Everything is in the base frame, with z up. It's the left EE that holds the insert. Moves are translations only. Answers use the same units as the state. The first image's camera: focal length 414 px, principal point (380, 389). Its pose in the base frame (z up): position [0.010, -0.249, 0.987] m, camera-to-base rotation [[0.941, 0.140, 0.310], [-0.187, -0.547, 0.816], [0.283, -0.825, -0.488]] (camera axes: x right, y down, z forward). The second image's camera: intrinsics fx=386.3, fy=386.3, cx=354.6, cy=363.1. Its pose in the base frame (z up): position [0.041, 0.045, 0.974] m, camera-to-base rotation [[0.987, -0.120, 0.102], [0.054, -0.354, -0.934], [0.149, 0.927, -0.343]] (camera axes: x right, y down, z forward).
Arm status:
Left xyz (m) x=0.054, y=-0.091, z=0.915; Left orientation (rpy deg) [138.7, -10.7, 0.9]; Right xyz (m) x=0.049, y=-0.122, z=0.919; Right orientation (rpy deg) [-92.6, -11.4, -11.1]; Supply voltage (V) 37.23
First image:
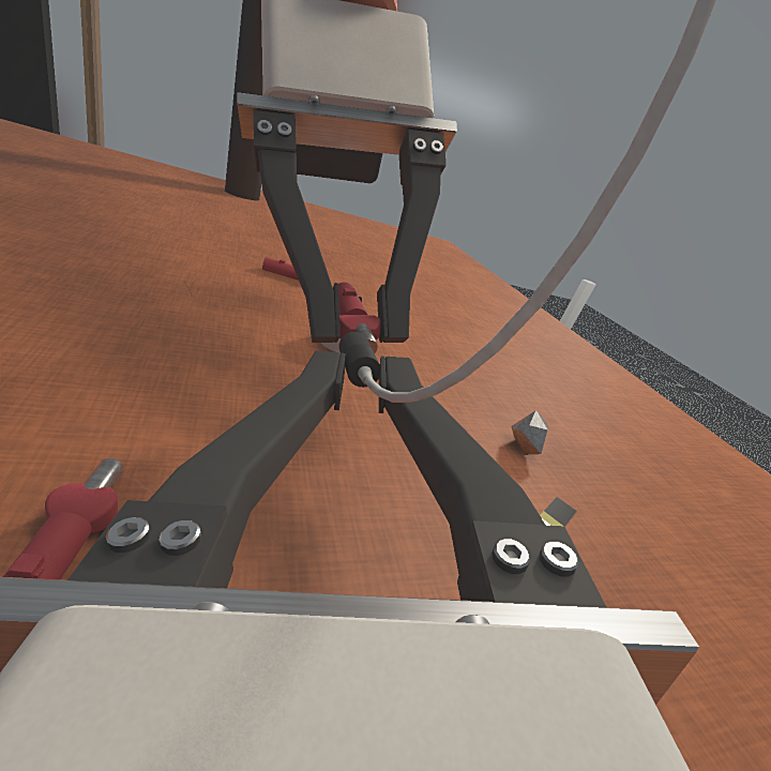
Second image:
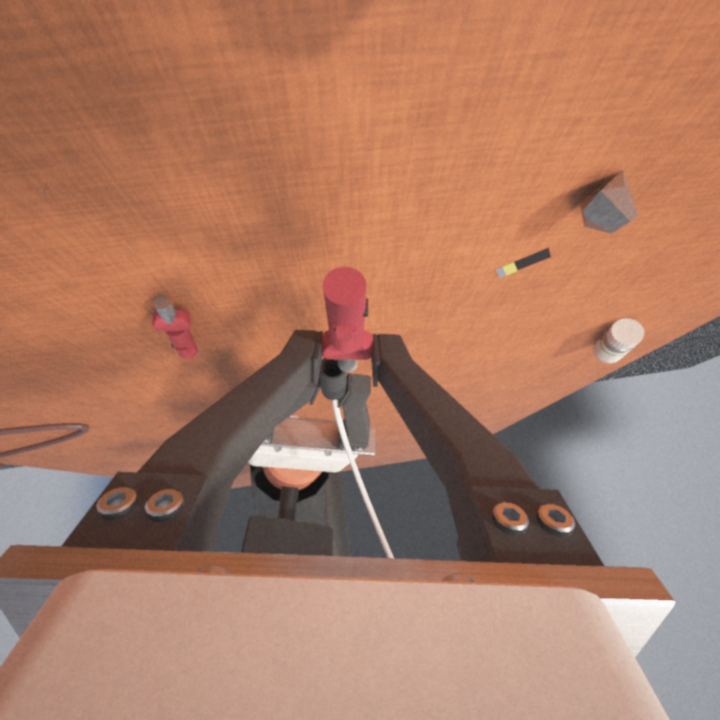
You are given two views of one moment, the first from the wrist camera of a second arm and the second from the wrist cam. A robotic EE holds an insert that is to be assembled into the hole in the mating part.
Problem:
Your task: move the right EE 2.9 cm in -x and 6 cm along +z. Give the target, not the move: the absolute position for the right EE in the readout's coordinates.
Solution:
x=0.020, y=-0.122, z=0.979
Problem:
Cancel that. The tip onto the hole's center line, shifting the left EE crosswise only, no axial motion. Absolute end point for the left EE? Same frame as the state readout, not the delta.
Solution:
x=0.048, y=-0.091, z=0.915
